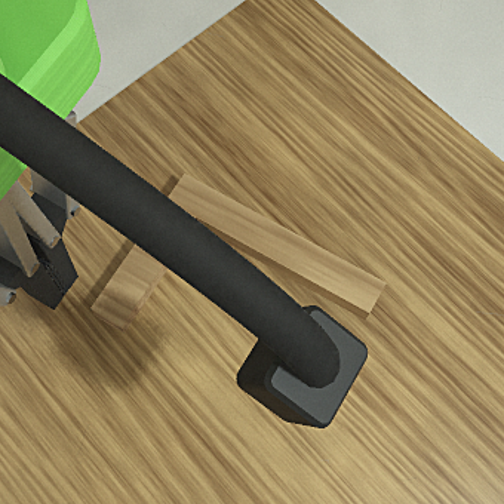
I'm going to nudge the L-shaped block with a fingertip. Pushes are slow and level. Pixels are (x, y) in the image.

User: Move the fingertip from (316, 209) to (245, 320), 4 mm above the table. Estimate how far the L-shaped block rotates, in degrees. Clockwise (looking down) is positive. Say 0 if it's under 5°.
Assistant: 43
